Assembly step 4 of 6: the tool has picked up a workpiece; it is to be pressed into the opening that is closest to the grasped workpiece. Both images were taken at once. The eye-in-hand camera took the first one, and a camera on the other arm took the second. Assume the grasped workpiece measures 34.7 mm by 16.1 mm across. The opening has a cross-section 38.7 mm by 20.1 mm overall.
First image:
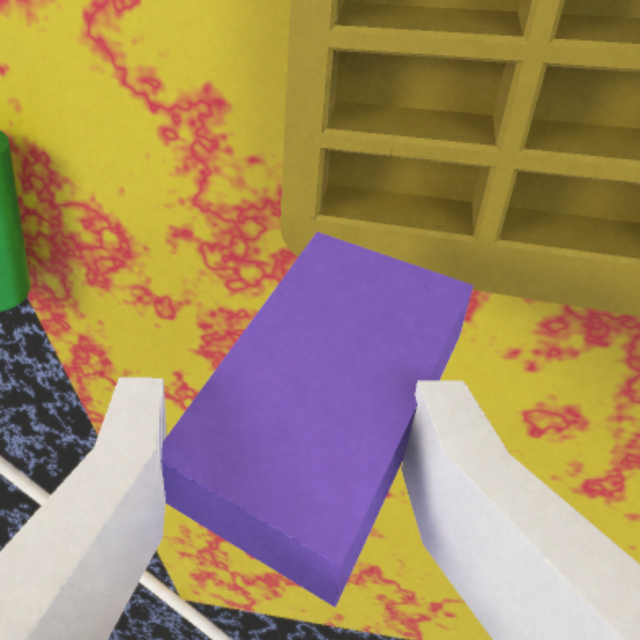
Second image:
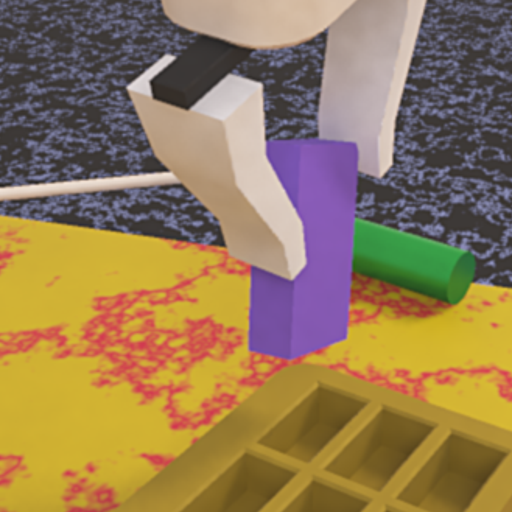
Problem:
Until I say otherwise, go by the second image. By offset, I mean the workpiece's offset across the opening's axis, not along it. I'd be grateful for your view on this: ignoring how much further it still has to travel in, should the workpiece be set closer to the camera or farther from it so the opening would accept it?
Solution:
closer
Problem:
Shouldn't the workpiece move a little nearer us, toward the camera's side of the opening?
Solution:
Yes
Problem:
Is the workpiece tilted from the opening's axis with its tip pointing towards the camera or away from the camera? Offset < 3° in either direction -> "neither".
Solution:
Towards
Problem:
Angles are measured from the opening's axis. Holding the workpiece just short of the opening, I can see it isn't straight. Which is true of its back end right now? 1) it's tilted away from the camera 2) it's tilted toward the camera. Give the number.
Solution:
1
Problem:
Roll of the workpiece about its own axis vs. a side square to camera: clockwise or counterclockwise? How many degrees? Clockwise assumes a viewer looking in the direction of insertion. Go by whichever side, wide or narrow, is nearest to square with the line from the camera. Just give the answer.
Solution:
Clockwise, 32°
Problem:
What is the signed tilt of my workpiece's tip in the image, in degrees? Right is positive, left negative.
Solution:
-4°
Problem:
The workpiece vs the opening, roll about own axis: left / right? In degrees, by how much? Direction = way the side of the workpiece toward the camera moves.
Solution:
0°
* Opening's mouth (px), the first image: [399, 195]
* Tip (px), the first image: [387, 282]
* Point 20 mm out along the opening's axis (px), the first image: [393, 242]
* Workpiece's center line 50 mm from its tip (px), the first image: [283, 459]
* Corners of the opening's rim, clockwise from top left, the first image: [324, 151], [490, 170], [473, 238], [318, 217]
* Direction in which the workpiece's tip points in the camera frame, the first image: [0.55, -0.58, 0.59]
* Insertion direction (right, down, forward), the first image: [0.30, -0.56, 0.77]
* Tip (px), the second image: [299, 344]
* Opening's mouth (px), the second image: [313, 419]
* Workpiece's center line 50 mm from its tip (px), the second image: [306, 190]
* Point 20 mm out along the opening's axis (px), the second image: [312, 370]
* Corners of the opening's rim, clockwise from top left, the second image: [255, 440], [318, 383], [367, 400], [307, 460]
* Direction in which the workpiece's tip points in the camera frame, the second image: [-0.05, 0.97, 0.26]
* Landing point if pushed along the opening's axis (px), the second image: [300, 414]
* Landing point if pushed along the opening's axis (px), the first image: [395, 212]
